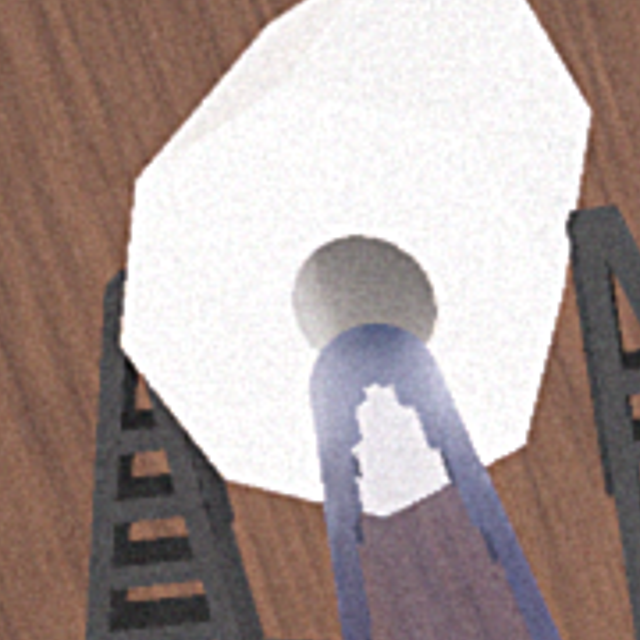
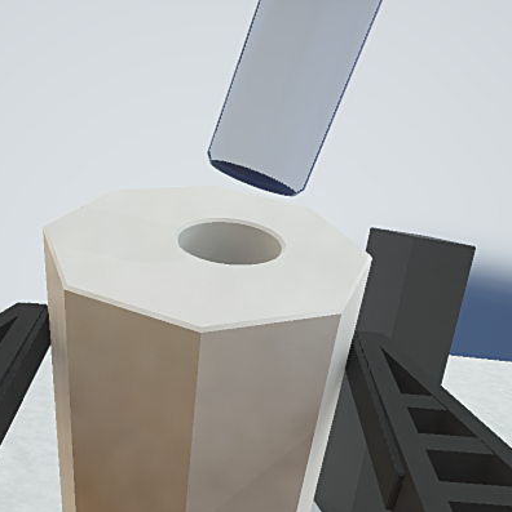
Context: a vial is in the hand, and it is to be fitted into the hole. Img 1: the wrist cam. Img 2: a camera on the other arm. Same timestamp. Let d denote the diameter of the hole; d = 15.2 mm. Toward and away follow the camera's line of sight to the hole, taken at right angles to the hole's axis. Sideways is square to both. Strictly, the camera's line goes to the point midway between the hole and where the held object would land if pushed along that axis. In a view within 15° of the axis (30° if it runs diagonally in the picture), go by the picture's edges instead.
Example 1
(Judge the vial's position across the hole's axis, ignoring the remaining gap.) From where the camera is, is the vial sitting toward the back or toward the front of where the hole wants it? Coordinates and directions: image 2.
front

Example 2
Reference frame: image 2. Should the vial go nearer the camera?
No

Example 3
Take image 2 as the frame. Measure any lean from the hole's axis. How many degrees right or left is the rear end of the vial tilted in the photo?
14° right.

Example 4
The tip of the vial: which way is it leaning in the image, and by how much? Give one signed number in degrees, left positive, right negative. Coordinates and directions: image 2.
14°

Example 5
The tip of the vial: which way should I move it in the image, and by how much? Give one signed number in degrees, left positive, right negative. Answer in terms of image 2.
-14°

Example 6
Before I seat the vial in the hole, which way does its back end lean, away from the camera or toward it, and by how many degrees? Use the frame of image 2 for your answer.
Away from the camera, by 9 degrees.

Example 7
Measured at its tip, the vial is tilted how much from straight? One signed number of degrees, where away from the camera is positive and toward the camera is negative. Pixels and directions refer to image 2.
-9°

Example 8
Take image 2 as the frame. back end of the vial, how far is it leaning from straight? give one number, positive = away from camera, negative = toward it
+9°

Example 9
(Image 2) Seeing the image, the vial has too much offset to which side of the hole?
The right
